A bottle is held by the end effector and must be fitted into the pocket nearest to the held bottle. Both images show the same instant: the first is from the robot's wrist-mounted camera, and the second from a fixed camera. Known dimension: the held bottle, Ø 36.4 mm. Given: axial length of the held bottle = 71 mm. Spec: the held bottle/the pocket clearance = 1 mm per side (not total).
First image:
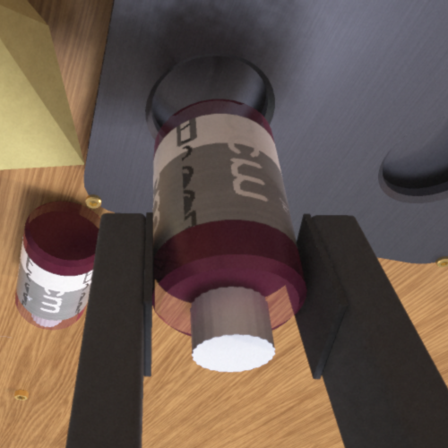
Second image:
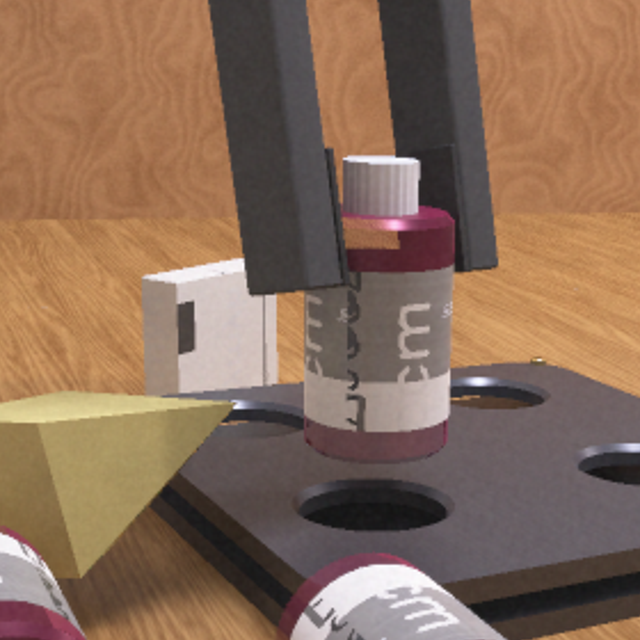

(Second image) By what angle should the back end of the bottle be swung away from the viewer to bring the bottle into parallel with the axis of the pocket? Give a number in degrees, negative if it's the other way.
0
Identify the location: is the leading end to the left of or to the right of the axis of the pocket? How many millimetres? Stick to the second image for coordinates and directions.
0 mm
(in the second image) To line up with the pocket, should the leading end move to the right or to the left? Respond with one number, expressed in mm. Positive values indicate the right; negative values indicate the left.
0
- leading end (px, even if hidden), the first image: [212, 145]
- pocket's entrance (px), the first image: [209, 113]
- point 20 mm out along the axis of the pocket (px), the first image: [213, 153]
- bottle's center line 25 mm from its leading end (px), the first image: [218, 204]
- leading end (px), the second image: [375, 445]
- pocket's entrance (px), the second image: [373, 503]
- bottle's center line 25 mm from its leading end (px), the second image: [377, 349]
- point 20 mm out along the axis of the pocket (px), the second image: [374, 429]
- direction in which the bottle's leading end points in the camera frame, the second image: [-0.04, 0.94, 0.33]
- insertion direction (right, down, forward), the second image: [-0.04, 0.95, 0.32]
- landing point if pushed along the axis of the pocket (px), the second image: [374, 504]
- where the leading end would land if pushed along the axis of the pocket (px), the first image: [209, 114]
